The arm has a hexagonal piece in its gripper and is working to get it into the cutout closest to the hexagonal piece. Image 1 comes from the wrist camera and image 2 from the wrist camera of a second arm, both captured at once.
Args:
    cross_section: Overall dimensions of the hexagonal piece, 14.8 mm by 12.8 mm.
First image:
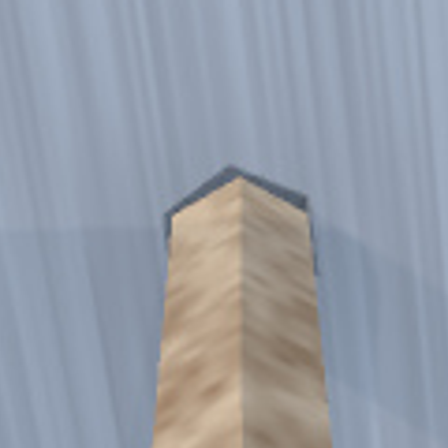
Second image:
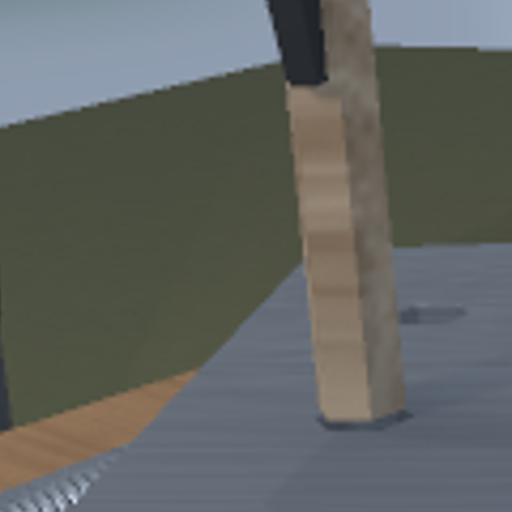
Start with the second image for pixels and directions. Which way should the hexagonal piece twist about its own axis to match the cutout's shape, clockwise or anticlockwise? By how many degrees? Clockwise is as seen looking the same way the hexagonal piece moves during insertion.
anticlockwise, 7 deg
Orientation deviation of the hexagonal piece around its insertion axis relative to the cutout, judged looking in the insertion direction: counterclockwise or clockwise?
clockwise
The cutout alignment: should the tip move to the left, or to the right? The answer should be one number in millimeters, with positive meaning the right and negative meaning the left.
0.1
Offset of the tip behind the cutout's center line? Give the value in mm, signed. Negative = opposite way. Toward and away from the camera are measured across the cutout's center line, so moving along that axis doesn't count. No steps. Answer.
0.0
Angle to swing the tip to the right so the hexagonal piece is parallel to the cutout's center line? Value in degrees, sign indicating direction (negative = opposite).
0
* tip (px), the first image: (240, 251)
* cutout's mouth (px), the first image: (240, 246)
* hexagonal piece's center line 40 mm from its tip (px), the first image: (241, 432)
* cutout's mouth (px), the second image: (363, 416)
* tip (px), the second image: (362, 407)
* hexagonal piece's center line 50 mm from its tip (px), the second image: (332, 98)
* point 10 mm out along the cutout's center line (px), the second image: (357, 357)
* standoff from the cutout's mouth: 1.6 mm
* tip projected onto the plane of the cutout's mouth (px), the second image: (363, 416)
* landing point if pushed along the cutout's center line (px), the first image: (240, 245)
